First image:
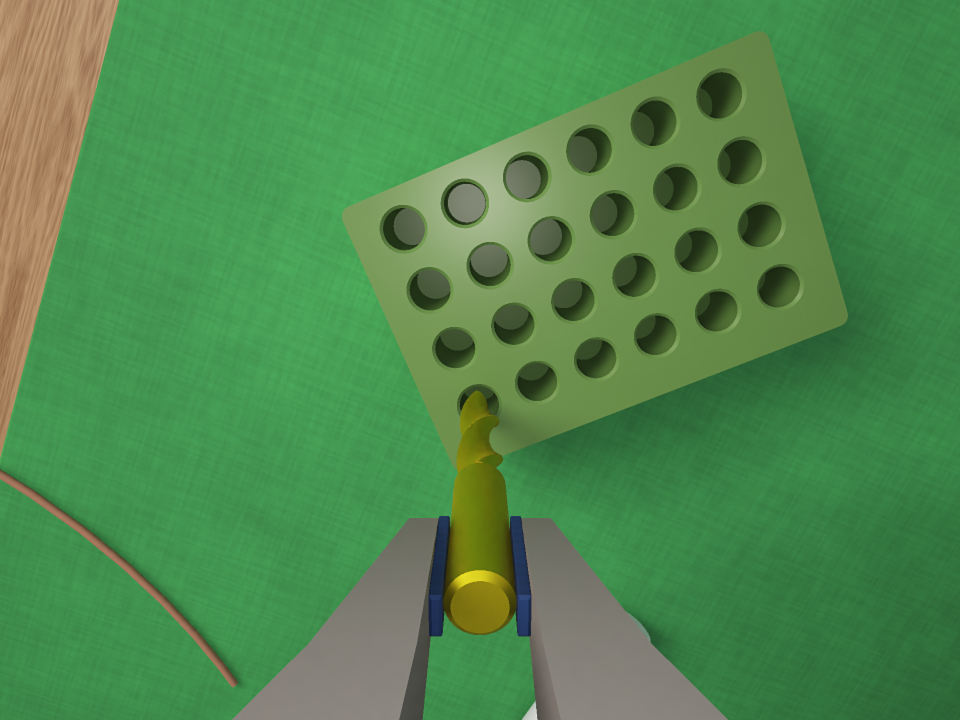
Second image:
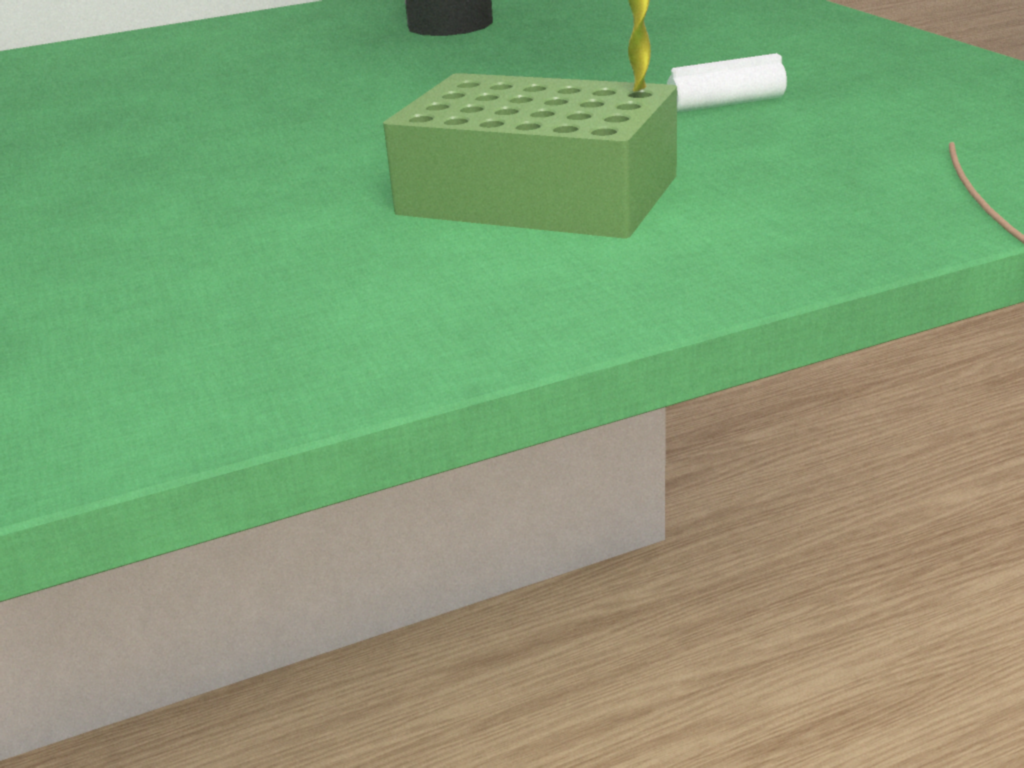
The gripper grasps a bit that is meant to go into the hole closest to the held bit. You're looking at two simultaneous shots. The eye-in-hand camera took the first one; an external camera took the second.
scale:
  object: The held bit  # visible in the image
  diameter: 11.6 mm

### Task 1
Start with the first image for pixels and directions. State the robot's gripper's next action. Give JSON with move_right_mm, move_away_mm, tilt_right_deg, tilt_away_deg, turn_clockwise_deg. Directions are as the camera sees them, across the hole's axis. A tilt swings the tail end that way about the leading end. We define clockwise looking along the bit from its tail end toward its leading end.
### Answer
{"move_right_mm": -0.1, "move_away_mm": 0.1, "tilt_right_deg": 0, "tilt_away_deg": 0, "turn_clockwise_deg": 0}
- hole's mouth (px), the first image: [479, 405]
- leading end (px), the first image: [479, 408]
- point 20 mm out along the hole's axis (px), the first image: [479, 426]
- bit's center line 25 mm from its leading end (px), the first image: [479, 436]
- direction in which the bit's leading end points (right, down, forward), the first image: [0.00, -0.23, 0.97]
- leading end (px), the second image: [639, 88]
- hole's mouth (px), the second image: [639, 93]
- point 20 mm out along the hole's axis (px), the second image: [639, 55]
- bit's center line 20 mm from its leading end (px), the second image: [639, 49]
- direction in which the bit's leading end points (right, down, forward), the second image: [0.07, 0.86, 0.51]
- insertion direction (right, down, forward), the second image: [0.07, 0.86, 0.51]
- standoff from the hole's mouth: 2.9 mm
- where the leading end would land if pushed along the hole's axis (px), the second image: [639, 93]
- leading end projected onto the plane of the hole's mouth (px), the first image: [479, 405]
